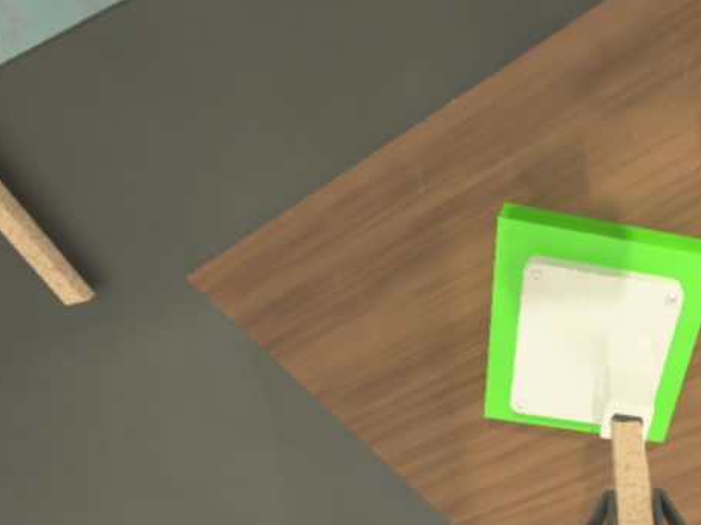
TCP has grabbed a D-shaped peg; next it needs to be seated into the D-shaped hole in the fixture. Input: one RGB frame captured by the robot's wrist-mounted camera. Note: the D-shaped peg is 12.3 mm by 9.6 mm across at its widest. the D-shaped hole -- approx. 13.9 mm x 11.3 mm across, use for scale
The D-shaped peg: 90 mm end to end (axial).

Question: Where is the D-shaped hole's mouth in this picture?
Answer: (626, 423)

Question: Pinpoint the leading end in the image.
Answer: (626, 429)

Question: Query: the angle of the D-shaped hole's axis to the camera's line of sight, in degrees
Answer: 39.7 degrees

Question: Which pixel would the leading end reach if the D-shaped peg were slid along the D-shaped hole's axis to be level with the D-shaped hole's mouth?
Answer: (626, 425)

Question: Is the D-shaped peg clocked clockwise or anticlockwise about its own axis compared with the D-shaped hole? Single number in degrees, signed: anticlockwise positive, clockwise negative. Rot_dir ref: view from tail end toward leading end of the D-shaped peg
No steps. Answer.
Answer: +13.6

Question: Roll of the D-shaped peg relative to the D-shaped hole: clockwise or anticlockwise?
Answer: Anticlockwise

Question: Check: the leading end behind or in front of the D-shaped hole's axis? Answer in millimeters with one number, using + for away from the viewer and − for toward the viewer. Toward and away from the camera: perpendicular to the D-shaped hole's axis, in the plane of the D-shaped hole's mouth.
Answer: +1.0

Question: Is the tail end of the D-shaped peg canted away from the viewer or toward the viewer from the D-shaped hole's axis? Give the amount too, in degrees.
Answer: Toward, 12.7 degrees

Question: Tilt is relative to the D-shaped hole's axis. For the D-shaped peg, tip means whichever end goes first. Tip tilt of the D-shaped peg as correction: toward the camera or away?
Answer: As correction, the tip should be tilted 12.7° toward the camera.

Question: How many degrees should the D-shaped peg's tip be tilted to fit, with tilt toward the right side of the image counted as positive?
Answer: 1.7°
